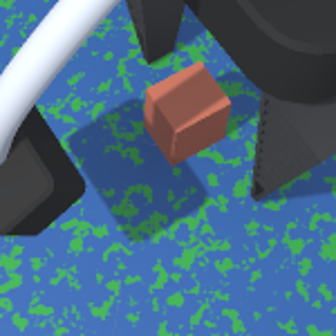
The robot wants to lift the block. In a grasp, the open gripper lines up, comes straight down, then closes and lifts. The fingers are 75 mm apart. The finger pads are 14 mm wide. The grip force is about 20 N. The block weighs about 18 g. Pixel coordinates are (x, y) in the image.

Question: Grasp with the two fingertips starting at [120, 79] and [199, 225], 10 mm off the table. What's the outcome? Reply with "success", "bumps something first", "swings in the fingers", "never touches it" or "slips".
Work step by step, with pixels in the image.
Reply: Way in: clear.
The fingers overlap it by 23 mm from their tips.
Width at the pads: 23 mm
Once gripped, the pads press on it about 5° from head-on.
Weight: about 18 g
Center of mass: [186, 114], 13 mm horizontally from the middle of where it's gripped
The pads can hold that.
Answer: success
